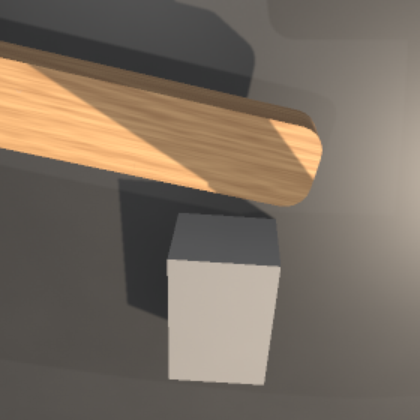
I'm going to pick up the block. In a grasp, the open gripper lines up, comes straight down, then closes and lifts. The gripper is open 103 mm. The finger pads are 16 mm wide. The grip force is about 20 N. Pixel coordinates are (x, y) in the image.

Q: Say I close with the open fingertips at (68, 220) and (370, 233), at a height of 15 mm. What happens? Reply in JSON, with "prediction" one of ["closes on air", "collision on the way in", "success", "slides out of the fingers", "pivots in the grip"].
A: {"prediction": "success"}
